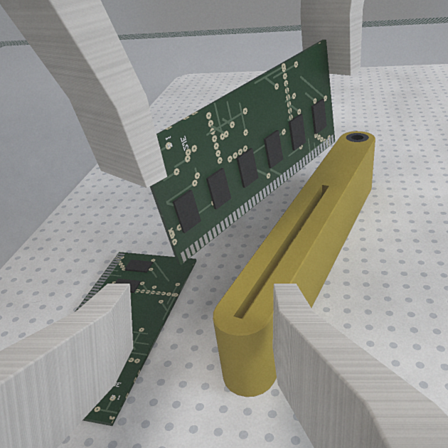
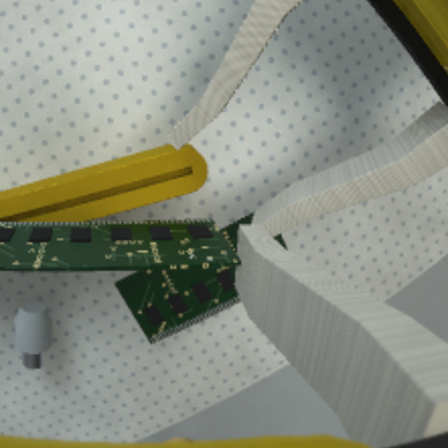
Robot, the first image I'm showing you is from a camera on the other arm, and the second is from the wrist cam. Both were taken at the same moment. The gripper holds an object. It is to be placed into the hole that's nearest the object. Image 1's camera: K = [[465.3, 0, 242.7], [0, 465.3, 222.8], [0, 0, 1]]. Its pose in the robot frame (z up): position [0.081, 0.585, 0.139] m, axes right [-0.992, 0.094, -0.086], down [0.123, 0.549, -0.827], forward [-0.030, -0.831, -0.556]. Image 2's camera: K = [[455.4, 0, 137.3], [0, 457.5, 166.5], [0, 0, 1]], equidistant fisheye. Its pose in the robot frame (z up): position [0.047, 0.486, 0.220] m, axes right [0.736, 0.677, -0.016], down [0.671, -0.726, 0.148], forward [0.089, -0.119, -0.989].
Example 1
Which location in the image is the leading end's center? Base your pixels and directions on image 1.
(267, 194)
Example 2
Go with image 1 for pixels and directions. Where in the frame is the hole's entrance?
(289, 239)
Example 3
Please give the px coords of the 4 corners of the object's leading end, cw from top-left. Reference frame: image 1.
(182, 260), (329, 143), (332, 144), (185, 261)
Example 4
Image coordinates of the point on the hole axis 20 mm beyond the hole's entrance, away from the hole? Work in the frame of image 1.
(288, 195)
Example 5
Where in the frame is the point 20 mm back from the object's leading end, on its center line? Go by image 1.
(257, 145)
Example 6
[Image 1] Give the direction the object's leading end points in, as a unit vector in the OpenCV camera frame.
[0.19, 0.80, 0.56]
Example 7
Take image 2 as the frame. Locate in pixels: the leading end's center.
(99, 223)
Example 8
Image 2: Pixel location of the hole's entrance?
(90, 197)
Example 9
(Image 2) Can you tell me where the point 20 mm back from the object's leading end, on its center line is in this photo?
(98, 242)
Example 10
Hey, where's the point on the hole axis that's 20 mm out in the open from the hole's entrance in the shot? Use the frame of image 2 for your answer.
(84, 209)
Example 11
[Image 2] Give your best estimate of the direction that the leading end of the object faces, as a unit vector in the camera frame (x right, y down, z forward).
[-0.07, -0.21, 0.97]
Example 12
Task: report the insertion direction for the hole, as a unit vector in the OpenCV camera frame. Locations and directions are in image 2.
[0.02, -0.15, 0.99]
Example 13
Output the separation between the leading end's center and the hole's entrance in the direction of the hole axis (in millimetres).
21.6
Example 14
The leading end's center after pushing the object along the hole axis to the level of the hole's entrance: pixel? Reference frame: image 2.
(103, 209)
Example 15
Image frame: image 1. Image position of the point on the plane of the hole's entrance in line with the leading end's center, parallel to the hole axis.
(270, 242)
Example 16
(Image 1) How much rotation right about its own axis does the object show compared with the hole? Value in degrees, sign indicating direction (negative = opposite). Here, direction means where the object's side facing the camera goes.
-15.8
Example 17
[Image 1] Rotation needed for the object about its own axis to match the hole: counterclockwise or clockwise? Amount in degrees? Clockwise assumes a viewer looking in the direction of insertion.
15.8 deg counterclockwise
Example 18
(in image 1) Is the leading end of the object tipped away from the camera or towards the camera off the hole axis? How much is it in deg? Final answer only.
1.3 deg away
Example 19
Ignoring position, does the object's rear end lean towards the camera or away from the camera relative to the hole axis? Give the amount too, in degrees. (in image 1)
1.3 deg towards
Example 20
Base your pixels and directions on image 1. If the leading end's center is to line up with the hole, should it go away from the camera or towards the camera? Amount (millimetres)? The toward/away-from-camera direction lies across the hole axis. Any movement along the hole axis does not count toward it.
1.2 mm away
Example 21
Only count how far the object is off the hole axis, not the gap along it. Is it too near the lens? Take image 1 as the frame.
Yes
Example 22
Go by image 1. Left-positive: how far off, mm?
7.6 mm
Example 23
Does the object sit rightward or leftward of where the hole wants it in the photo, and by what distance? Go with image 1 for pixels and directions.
Leftward, 7.6 mm
